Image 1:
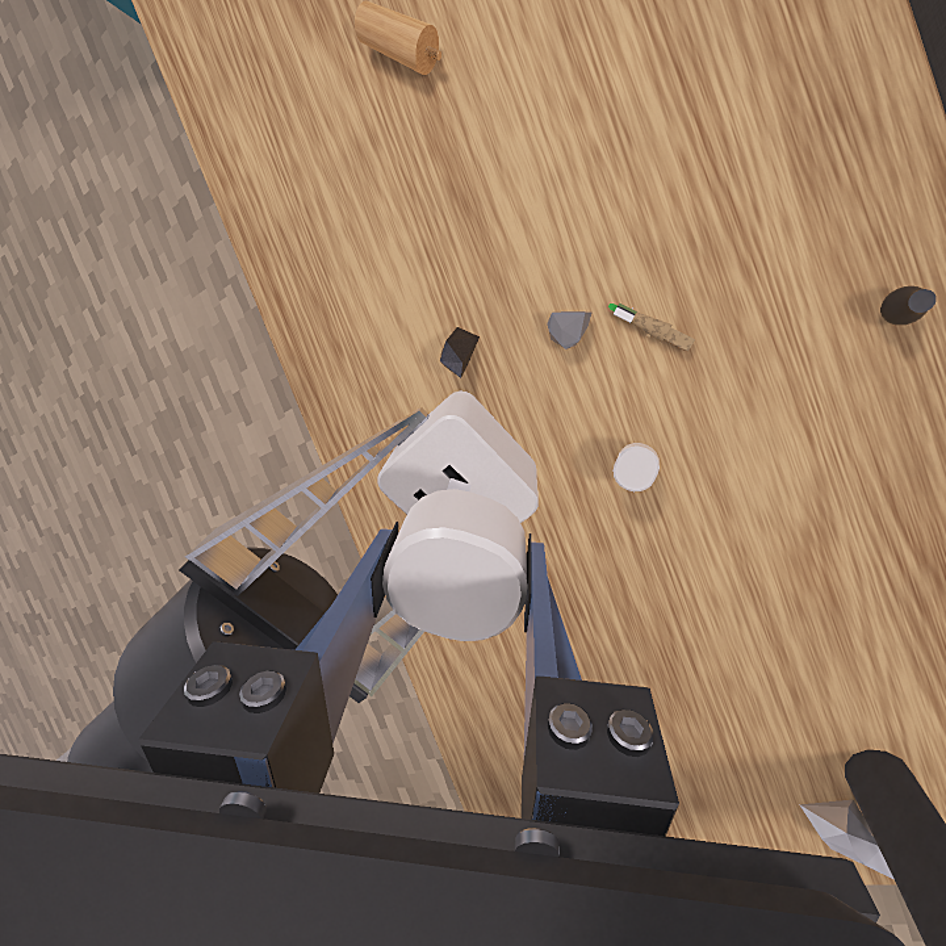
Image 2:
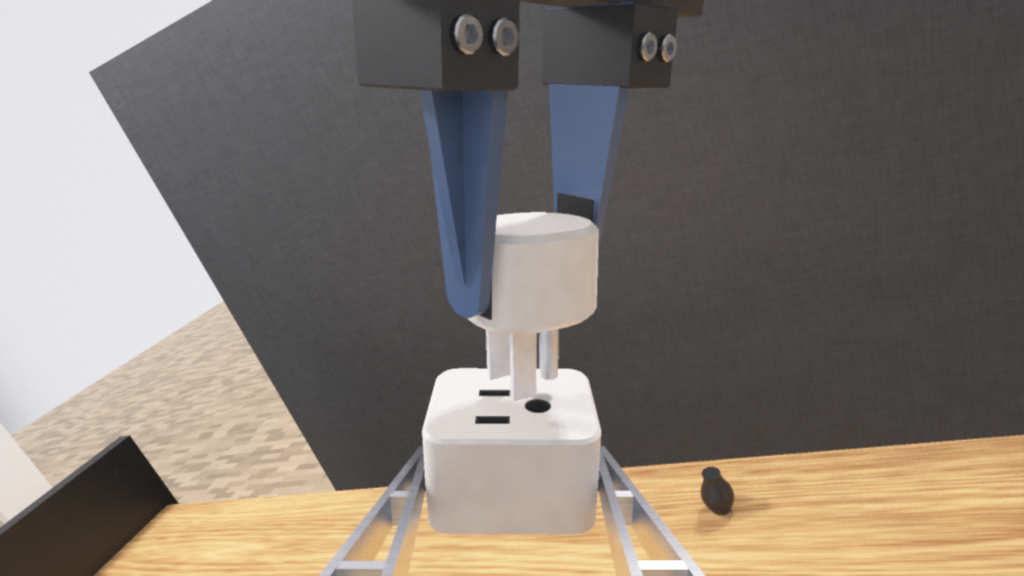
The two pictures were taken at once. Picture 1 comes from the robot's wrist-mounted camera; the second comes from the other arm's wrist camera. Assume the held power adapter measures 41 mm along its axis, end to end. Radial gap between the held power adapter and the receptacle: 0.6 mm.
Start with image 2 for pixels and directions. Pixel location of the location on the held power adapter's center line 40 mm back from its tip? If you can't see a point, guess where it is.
(527, 227)
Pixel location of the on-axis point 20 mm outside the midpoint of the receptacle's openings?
(514, 331)
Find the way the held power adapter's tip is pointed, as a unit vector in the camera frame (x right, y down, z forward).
[0.02, 0.96, 0.29]
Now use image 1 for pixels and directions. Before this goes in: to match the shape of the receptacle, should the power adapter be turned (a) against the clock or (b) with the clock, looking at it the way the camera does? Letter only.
b
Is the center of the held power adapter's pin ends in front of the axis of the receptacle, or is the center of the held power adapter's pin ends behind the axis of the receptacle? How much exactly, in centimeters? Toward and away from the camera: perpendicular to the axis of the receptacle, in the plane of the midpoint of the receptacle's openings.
In front, 0.17 cm
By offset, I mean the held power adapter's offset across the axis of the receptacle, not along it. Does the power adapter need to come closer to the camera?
No.
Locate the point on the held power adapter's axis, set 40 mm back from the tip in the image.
(454, 589)
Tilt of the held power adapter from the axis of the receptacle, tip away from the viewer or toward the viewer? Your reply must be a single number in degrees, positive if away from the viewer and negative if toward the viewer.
2
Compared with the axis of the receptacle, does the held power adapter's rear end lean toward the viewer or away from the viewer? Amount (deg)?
Toward, 2 degrees
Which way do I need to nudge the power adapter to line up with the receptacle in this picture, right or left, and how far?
Left, 5.8 mm
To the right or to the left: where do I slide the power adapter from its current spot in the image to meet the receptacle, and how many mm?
To the left, 5.8 mm
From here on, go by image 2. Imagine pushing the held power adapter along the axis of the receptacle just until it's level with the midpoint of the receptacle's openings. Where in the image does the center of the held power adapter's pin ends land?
(529, 396)
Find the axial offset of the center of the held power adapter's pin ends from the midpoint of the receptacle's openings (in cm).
0.40 cm
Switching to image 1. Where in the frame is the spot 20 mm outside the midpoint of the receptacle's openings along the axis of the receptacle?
(442, 535)
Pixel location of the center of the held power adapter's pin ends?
(469, 506)
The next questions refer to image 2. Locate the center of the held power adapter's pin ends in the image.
(529, 382)
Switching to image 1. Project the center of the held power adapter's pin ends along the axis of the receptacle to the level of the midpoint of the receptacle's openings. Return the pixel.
(471, 500)
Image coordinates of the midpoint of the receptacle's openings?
(451, 500)
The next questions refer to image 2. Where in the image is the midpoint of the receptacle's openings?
(514, 405)
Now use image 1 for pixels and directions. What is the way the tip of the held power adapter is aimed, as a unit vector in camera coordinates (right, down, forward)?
[0.06, -0.39, 0.92]
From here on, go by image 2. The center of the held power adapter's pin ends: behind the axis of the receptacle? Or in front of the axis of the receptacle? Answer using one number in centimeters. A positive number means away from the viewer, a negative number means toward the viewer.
0.47
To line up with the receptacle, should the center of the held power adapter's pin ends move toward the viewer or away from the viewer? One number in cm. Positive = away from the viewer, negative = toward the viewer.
-0.47
